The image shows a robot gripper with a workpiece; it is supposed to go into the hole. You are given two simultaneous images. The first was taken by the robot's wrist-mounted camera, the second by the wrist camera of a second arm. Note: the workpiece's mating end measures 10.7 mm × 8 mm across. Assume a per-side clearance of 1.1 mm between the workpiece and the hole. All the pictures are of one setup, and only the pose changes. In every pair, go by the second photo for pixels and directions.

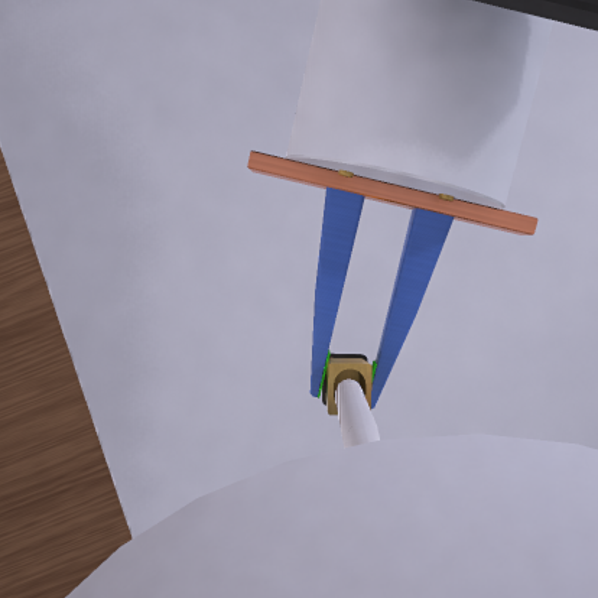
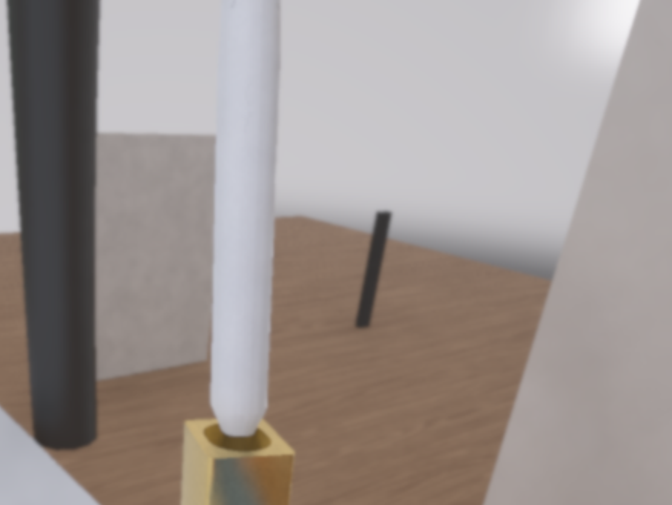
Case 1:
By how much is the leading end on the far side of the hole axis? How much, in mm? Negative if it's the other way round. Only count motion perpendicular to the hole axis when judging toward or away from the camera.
1.5
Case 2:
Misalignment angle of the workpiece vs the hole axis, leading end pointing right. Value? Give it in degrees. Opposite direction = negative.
2
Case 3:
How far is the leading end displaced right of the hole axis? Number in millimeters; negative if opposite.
0.0
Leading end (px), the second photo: [237, 430]

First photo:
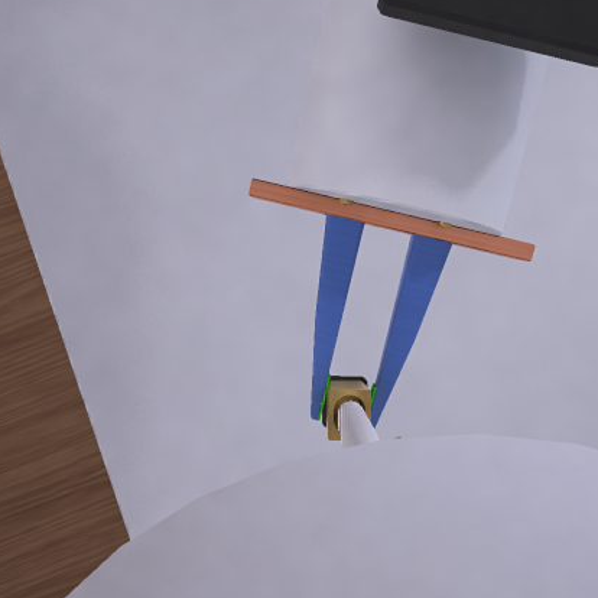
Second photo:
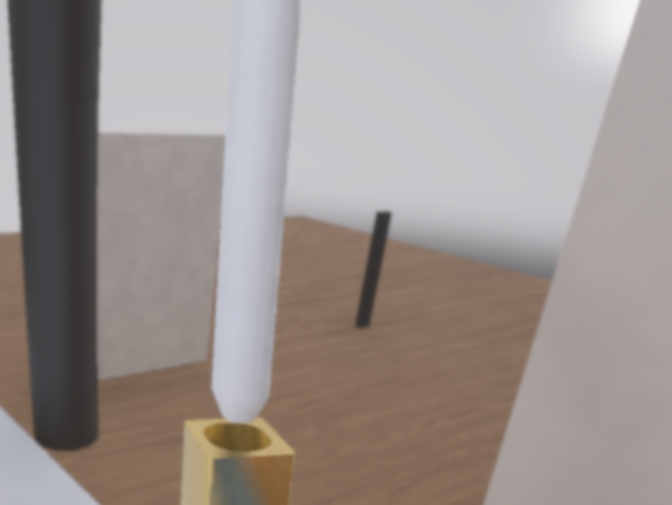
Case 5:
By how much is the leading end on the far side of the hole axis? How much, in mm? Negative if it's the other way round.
0.0
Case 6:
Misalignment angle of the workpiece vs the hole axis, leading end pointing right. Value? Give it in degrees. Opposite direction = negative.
0
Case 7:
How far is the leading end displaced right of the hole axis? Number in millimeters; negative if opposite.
0.0
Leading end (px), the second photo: [238, 416]

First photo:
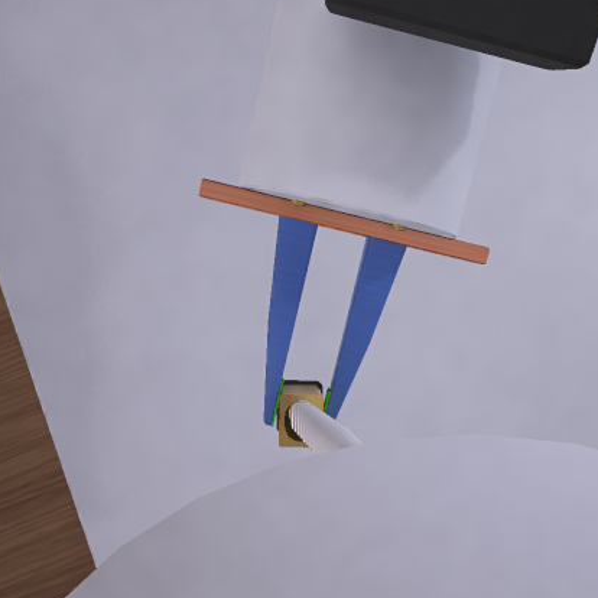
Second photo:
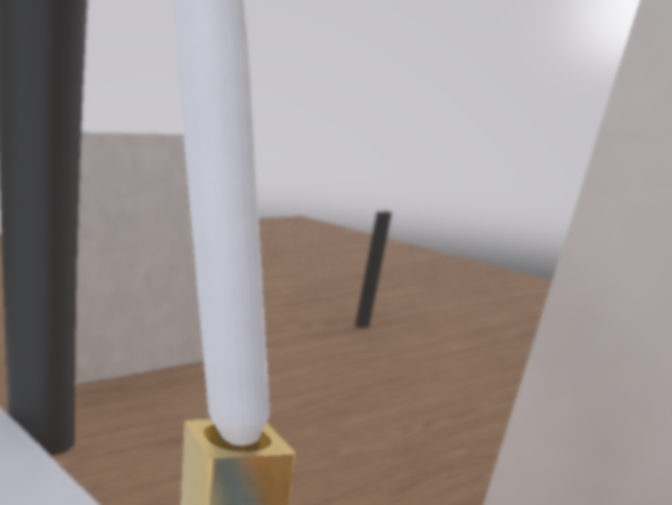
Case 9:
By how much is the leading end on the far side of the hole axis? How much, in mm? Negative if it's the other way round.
-1.5
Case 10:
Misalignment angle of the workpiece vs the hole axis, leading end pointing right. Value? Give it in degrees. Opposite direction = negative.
8
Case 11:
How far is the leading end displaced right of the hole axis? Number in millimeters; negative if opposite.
0.6
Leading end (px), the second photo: [240, 437]

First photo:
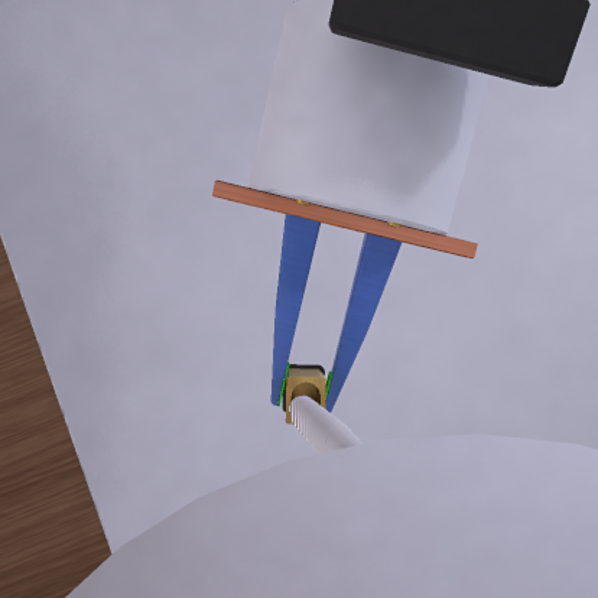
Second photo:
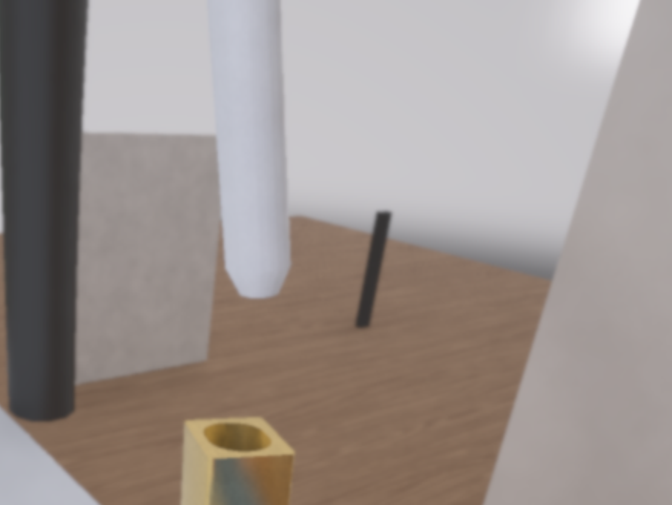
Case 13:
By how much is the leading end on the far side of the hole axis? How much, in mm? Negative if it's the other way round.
0.8
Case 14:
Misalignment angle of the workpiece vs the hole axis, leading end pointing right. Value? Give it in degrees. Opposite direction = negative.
7
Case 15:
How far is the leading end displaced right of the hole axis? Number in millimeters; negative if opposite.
1.8
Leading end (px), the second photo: [258, 293]

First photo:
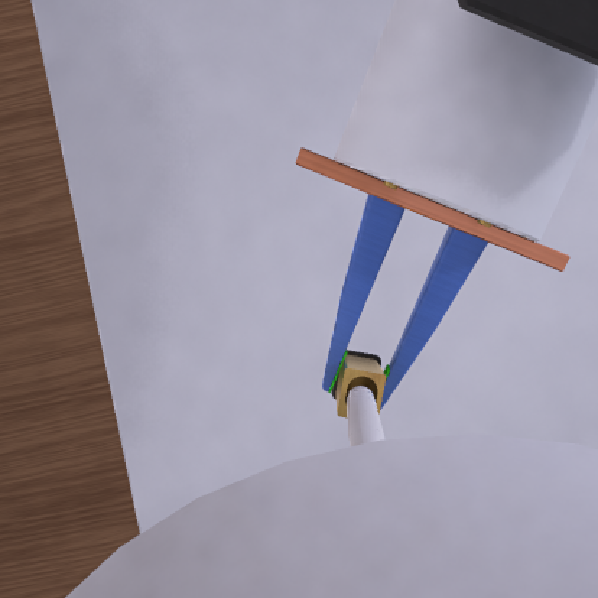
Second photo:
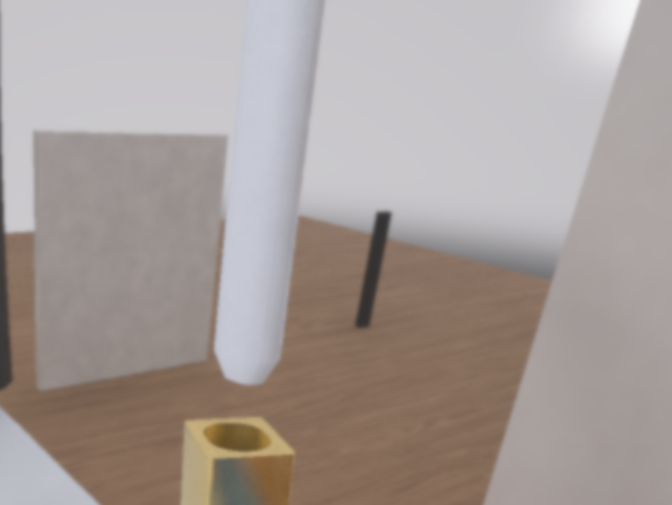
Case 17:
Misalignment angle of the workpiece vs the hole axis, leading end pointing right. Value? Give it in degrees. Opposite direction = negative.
-2
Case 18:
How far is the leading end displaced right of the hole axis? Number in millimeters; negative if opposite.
0.5
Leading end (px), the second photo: [244, 378]
